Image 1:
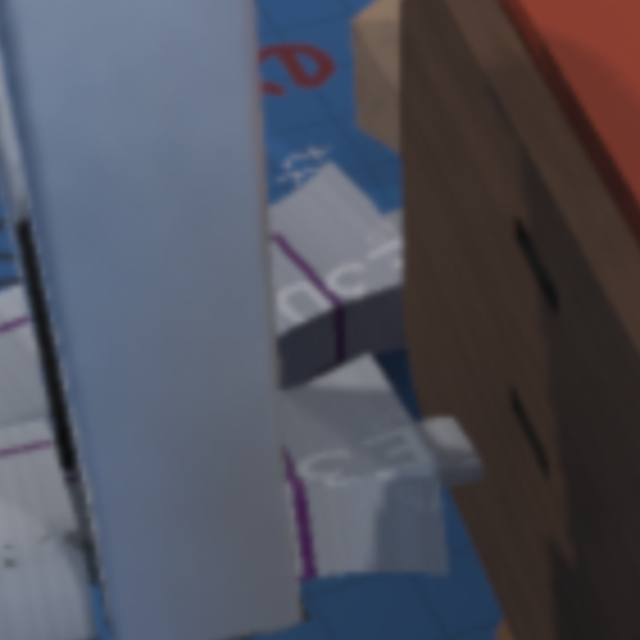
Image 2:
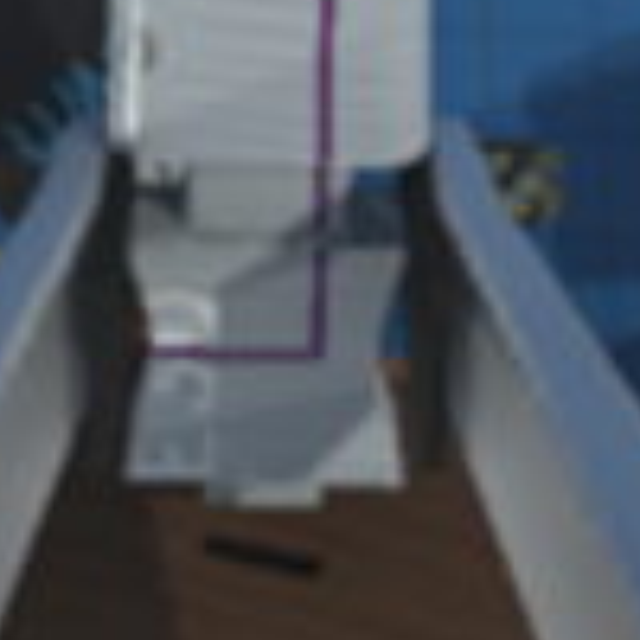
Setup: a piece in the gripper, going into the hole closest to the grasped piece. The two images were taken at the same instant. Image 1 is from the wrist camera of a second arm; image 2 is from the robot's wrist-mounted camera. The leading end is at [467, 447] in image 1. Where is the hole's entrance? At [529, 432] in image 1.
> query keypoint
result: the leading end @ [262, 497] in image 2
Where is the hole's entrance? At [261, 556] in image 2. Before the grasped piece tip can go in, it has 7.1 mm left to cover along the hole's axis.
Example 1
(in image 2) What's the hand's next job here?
Turn the piece 18° clockwise, as seen from its rear end. Then slide it straight in.
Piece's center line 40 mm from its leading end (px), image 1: [102, 522]
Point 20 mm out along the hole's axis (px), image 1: [352, 469]
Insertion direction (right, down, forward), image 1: [0.95, -0.20, 0.22]
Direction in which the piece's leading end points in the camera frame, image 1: [0.96, -0.20, 0.21]
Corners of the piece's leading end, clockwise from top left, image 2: [207, 489], [317, 491], [317, 505], [207, 503]
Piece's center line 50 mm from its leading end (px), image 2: [269, 68]
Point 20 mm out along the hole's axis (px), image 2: [261, 394]
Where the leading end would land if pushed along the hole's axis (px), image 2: [262, 554]
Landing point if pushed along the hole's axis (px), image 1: [529, 434]
